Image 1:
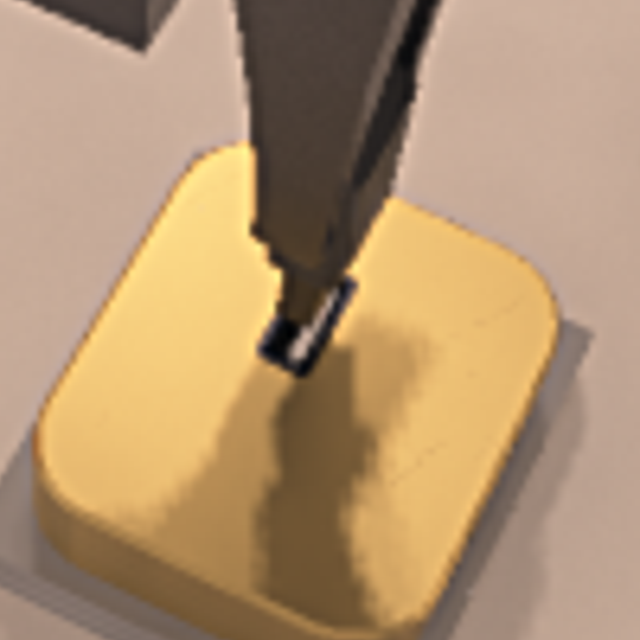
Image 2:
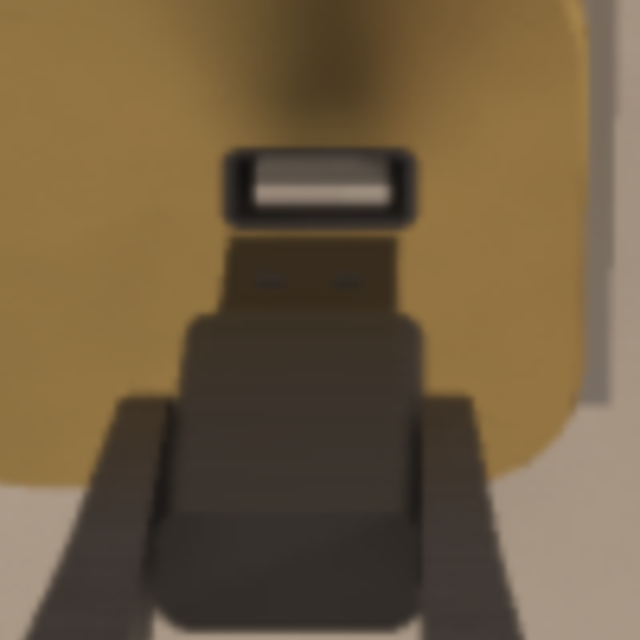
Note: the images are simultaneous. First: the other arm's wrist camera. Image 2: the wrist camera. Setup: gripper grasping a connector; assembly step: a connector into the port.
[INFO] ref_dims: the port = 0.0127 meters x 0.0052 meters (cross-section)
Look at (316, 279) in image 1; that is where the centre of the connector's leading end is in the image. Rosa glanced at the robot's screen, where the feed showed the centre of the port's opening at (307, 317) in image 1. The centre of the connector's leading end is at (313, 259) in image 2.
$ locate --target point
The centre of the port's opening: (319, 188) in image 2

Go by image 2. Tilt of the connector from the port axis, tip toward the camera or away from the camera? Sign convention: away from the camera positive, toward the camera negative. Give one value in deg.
0.0

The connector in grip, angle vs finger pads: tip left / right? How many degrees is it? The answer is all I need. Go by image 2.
0.0°

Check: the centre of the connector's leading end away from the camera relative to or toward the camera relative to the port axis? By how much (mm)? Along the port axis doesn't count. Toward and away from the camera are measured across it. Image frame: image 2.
0 mm
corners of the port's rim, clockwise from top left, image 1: (310, 263), (352, 283), (303, 372), (261, 352)
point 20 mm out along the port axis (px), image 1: (327, 226)
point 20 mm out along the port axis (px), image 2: (306, 354)
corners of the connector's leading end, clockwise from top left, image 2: (227, 231), (399, 231), (399, 286), (229, 286)
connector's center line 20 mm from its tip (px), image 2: (298, 441)
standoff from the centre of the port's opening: 9 mm
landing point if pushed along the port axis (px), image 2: (319, 189)
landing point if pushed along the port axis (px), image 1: (307, 317)
